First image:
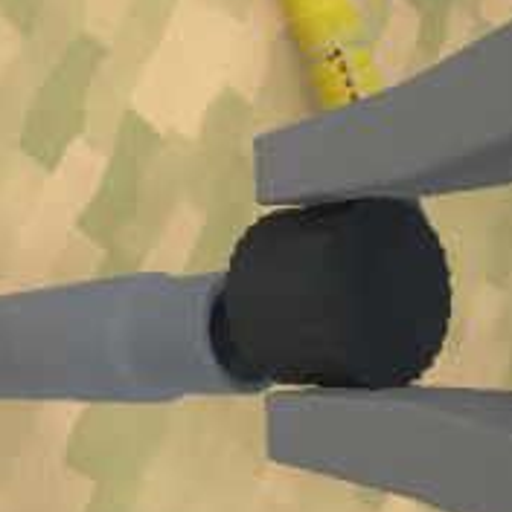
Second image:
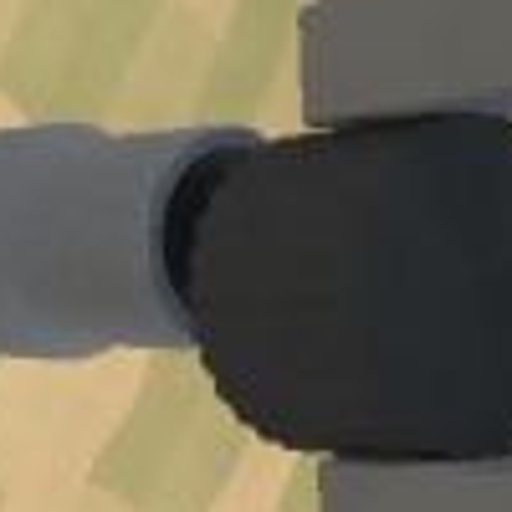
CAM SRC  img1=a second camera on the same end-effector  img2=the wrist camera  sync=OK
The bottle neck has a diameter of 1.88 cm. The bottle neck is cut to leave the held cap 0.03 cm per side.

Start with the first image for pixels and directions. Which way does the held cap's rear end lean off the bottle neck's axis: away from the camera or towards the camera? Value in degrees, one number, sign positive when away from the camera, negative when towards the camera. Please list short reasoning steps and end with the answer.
If it were straight, the held cap would be seen about 48° from end-on
It's seen about 49° from end-on
Its rear end leans 49 - 48 = 1° away from the camera, so its leading end points towards the camera
So: 1
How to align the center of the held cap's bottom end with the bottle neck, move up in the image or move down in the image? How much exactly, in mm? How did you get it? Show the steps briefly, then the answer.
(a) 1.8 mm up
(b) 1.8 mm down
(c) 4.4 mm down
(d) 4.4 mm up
Leading end at [290, 297], bottle neck at [248, 331]
Gap along the axis ≈ 7.9 mm
Pushed straight on, it lands at [247, 301]
Its miss has a component of 29.6 px up in the image
Scale that way ≈ 6.78 px/mm
Offset = 29.6 / 6.78 = 4.4 mm
So: c
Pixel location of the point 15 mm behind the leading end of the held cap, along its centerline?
[388, 292]
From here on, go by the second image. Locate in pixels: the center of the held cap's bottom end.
[309, 293]
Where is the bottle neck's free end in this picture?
[233, 238]
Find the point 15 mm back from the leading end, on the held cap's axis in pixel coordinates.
[479, 286]
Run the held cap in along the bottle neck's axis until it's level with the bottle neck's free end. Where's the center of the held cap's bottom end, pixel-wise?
[232, 292]
